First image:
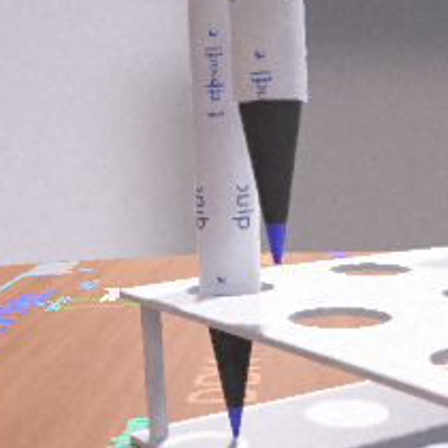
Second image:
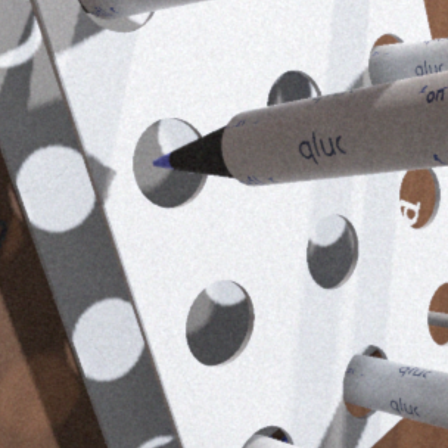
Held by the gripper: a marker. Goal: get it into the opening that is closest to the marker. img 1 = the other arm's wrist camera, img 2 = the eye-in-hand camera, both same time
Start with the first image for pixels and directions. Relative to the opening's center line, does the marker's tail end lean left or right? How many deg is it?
Left, 1°
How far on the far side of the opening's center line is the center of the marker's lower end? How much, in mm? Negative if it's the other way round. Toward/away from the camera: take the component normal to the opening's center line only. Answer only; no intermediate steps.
-3.3
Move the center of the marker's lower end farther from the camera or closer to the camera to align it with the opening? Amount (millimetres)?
Farther, 3.3 mm
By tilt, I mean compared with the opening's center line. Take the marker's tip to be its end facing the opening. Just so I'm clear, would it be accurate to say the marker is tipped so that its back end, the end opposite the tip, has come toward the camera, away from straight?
No
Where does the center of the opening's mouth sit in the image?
x=339, y=317
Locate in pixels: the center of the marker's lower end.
x=277, y=264
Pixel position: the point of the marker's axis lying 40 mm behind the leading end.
x=268, y=63
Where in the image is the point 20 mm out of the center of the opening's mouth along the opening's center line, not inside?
x=338, y=219
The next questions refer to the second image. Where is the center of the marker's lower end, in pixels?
x=155, y=163
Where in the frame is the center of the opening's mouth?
x=172, y=163
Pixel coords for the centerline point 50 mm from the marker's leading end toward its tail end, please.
x=318, y=138
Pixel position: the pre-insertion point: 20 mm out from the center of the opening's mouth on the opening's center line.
x=226, y=163
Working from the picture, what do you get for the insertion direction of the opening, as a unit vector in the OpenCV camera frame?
[-0.76, 0.00, 0.65]
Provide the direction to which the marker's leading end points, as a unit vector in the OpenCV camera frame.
[-0.76, 0.09, 0.65]
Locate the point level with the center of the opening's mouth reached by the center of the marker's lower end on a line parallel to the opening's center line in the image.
x=125, y=163
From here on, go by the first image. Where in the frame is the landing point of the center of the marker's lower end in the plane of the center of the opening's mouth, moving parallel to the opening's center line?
x=279, y=321
